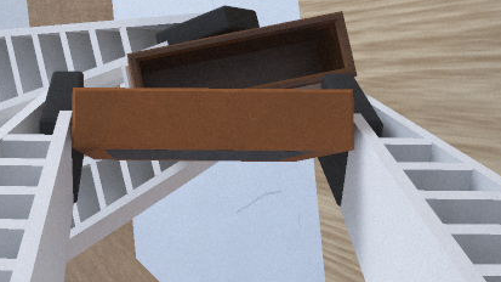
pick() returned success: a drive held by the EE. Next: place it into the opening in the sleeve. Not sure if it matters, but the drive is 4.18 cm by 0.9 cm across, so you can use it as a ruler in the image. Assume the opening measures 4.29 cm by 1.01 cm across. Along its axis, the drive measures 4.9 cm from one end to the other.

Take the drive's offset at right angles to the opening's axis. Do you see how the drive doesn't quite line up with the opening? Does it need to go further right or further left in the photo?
It needs to go further right.
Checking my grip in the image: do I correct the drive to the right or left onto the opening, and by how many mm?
Right, 10.3 mm
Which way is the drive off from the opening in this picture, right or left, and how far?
Left, 10.3 mm
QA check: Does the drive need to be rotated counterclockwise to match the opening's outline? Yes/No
Yes
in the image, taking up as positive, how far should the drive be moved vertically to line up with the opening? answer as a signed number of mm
+16.0 mm
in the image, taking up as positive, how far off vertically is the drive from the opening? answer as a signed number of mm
-16.0 mm
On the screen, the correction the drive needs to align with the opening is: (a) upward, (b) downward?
(a) upward
